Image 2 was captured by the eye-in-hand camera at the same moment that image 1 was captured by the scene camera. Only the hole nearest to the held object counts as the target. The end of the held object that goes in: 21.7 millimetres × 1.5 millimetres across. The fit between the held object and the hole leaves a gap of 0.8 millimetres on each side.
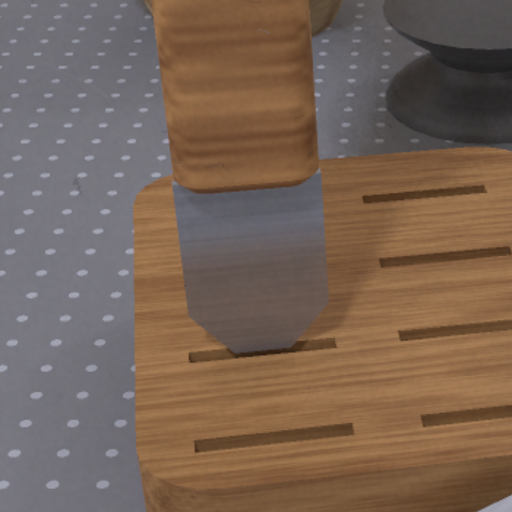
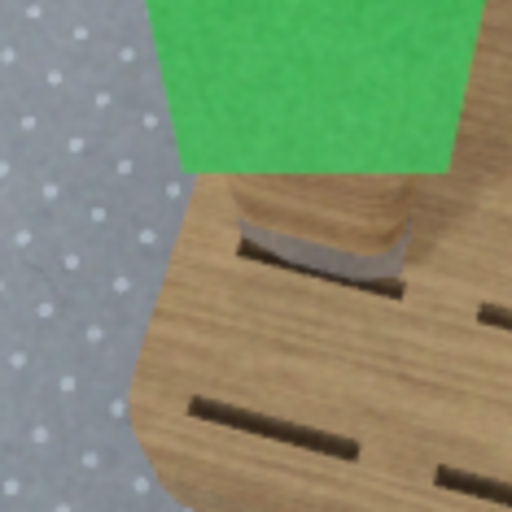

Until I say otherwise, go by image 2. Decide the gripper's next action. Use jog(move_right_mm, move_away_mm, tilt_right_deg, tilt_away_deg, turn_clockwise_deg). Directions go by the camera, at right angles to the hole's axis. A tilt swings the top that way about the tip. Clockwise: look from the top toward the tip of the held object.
jog(0.0, 0.0, 0, 0, 0)
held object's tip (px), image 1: (262, 349)
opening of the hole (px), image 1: (262, 350)
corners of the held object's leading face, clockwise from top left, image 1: (234, 350), (290, 345), (290, 347), (234, 353)
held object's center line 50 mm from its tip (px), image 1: (235, 55)
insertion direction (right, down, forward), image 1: [0.00, 0.82, 0.57]
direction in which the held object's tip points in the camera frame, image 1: [0.00, 0.82, 0.57]
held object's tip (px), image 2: (321, 267)
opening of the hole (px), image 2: (321, 268)
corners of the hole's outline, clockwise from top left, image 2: (242, 235), (407, 281), (401, 301), (235, 256)
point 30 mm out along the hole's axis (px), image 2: (322, 201)
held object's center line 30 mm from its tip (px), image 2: (322, 199)
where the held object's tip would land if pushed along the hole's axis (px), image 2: (321, 268)
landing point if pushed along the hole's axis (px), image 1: (262, 350)
